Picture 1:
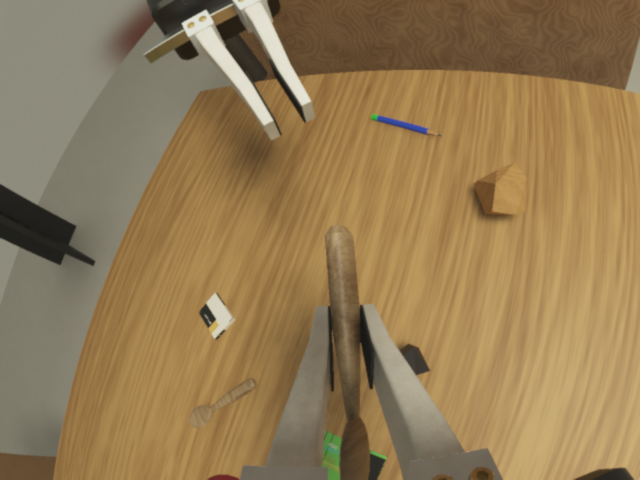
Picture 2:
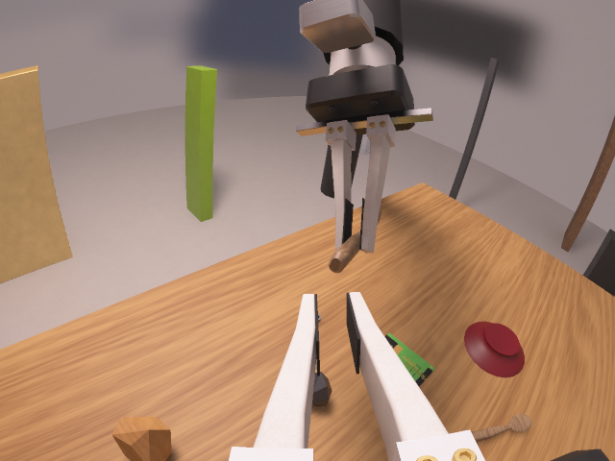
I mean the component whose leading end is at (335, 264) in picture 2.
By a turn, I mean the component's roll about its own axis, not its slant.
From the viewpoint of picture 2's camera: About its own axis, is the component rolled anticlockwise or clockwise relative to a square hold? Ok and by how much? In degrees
28.5 degrees clockwise

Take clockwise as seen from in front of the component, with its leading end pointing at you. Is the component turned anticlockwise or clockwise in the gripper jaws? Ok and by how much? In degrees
28.5 degrees clockwise

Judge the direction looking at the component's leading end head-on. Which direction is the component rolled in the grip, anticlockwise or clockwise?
Clockwise
